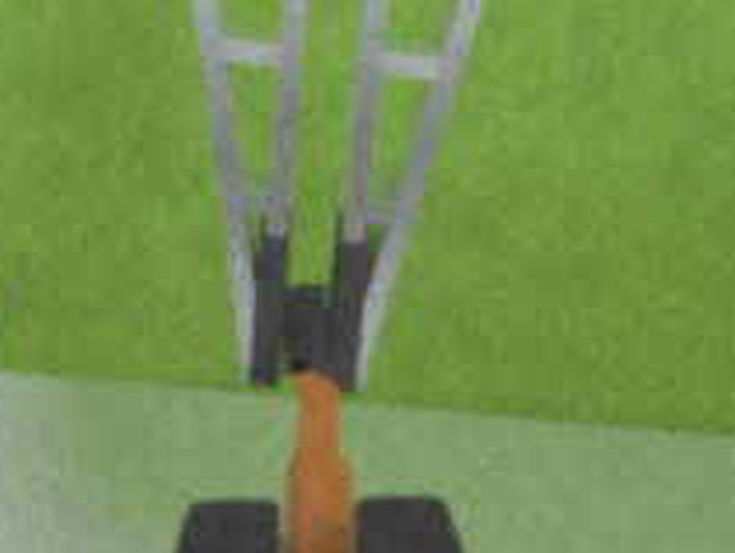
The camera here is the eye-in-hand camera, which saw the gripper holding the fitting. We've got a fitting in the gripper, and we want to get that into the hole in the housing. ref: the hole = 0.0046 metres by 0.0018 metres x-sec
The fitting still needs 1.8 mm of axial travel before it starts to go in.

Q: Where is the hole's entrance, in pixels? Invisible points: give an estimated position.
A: [306, 365]
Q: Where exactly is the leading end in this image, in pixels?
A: [319, 359]
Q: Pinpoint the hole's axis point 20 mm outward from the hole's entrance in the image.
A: [307, 440]
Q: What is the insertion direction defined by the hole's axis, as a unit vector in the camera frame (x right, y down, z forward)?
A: [-0.01, -0.28, 0.96]
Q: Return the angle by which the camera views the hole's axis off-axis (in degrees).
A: 30 degrees
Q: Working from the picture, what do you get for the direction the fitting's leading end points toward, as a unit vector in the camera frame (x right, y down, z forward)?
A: [0.01, -0.28, 0.96]
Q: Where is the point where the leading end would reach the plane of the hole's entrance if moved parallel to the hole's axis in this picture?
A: [318, 353]
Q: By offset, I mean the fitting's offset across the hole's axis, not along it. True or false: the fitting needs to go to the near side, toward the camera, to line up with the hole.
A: False
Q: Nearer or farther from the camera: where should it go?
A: farther
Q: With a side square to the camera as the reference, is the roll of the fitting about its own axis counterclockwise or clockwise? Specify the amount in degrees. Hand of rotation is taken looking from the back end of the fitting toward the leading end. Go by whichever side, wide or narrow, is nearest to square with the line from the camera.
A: Hard to tell from this view: probably between 52 degrees clockwise and 17 degrees clockwise. I'd look again from closer, or from another side.
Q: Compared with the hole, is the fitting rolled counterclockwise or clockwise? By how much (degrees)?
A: Hard to tell from this view: somewhere between 37 degrees clockwise and 2 degrees clockwise. I'd look again from closer, or from another side.
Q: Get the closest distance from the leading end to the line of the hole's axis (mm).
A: 2.7 mm
